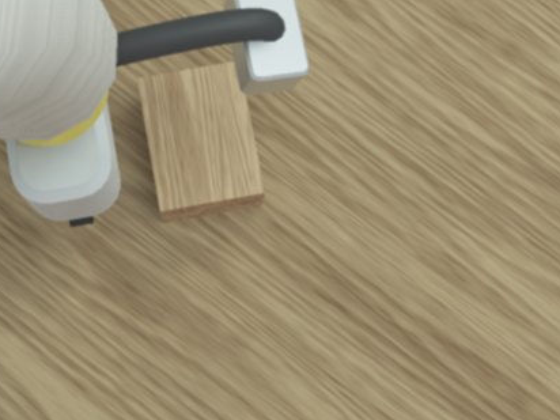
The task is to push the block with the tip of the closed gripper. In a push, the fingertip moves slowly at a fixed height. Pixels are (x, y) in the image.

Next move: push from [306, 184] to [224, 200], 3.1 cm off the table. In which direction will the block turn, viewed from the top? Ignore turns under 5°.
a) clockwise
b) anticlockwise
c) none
a
